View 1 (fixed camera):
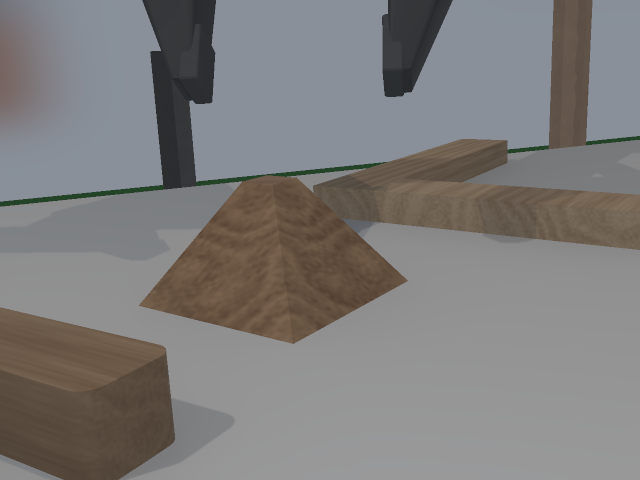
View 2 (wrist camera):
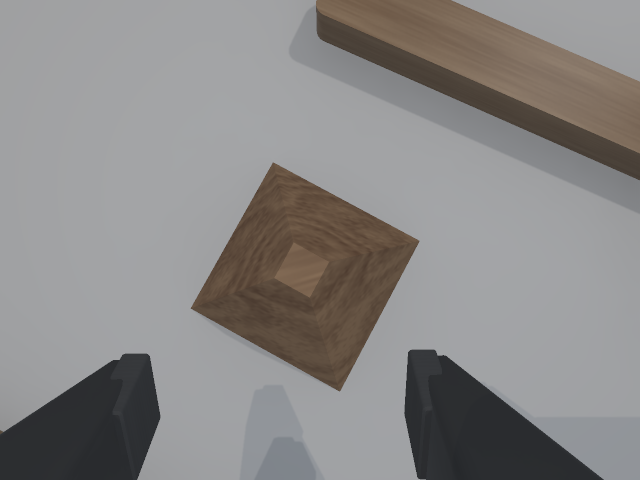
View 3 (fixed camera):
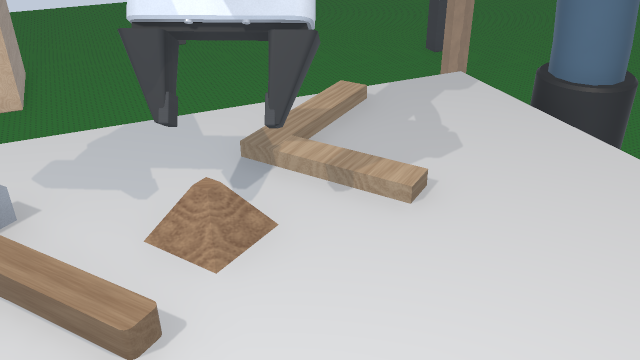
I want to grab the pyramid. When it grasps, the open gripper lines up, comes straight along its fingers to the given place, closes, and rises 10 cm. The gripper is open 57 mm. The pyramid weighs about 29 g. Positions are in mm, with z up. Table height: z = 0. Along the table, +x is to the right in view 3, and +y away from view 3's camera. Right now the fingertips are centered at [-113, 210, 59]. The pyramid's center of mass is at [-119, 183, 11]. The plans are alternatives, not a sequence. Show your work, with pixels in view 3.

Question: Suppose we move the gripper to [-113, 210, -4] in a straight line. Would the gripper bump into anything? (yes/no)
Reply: Path of the gripper's tip: [219, 126] to [228, 214]
Height above the table: 59 mm to -4 mm
After 55 mm, a finger hits the table at [186, 202].
Answer: yes

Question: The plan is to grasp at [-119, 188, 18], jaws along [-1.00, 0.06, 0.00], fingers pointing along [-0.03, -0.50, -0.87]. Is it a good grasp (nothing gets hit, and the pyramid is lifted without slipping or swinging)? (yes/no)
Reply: Open fingertips: [164, 202] and [257, 204]
Their height above the table: 18 mm
Way in: clear.
The fingers overlap it by 15 mm from their tips.
They meet a corner or a slope.
That's too steep for friction to hold.
Answer: no
